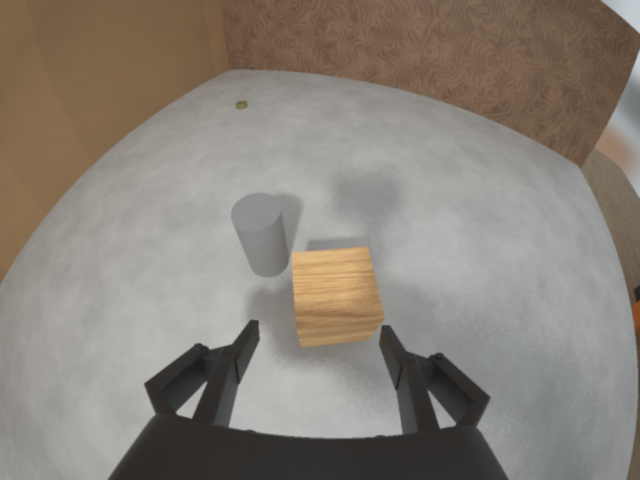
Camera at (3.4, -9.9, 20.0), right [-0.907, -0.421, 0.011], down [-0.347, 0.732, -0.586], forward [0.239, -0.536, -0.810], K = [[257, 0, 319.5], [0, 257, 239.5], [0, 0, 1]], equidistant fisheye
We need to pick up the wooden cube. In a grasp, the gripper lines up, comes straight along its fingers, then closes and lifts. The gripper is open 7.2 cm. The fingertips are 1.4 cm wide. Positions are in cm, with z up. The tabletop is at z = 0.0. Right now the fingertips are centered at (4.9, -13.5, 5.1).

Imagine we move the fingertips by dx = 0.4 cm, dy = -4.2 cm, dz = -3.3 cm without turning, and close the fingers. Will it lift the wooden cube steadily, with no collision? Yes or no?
Yes

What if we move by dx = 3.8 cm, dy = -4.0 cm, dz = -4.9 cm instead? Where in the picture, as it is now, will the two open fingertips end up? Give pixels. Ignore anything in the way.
(256, 286) and (340, 290)

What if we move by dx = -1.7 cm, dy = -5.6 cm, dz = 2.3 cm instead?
(324, 249) and (438, 252)

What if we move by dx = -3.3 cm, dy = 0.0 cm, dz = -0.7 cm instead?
(309, 356) and (424, 355)

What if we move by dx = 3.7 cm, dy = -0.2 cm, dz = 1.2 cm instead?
(207, 292) and (326, 301)
